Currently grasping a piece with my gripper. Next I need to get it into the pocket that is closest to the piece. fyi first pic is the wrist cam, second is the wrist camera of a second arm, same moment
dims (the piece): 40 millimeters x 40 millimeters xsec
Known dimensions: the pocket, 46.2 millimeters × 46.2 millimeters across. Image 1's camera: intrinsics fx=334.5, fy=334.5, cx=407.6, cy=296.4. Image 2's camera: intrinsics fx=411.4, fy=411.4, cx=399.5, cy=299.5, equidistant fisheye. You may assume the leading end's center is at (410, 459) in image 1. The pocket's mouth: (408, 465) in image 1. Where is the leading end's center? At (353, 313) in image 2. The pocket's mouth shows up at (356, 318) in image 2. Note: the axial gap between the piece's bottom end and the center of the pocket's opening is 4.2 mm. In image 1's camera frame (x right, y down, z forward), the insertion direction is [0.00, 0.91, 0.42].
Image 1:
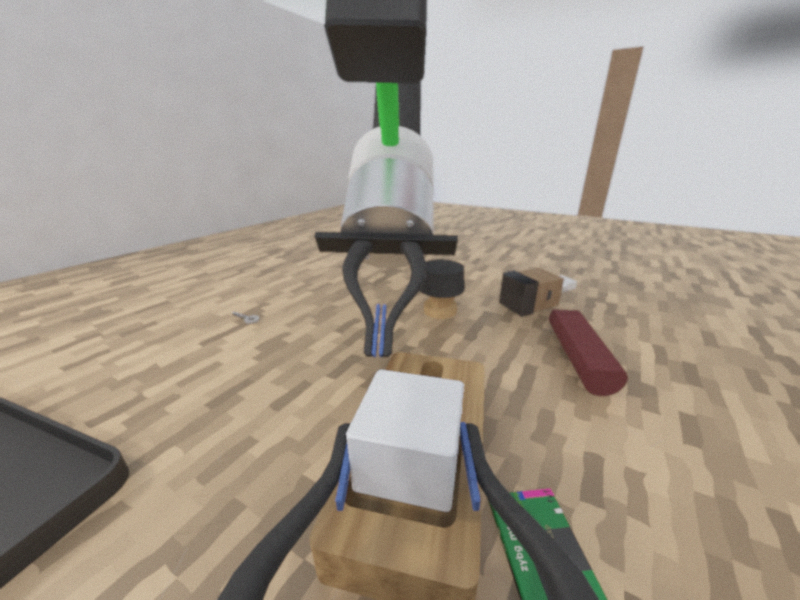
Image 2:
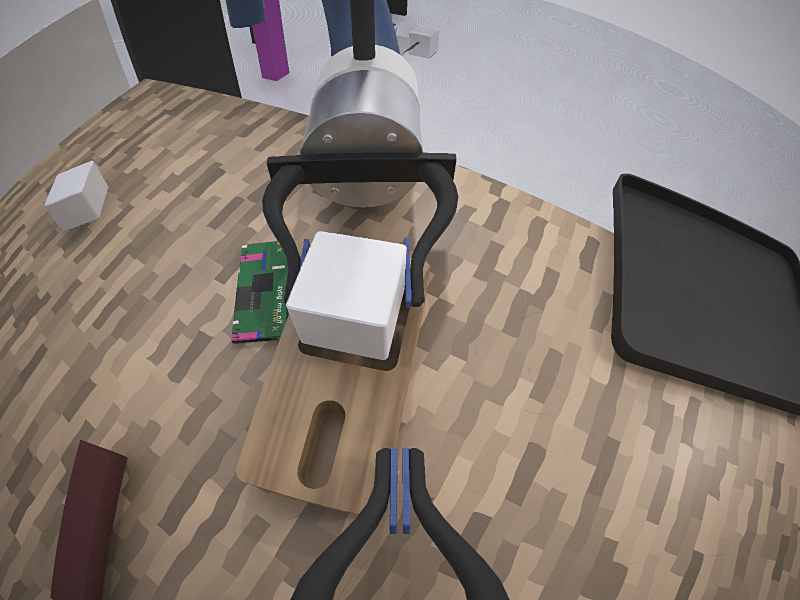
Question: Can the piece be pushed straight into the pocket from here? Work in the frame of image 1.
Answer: Yes. It's lined up and straight, so slide it straight in.
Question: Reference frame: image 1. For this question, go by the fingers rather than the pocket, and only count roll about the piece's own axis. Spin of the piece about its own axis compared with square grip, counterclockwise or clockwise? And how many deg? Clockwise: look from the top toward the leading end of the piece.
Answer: Clockwise, 13 degrees
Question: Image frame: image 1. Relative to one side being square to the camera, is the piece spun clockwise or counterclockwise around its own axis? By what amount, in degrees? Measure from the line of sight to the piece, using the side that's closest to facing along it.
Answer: Clockwise, 12 degrees
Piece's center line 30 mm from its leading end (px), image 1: (410, 407)
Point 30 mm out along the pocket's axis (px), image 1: (408, 414)
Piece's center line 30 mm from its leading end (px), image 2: (348, 275)
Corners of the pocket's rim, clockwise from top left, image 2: (324, 271), (414, 286), (395, 373), (295, 352)
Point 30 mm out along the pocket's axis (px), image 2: (351, 281)
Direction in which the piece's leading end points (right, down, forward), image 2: [-0.02, 0.53, 0.85]
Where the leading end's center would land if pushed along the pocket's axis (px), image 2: (354, 318)
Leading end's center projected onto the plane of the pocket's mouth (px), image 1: (410, 465)
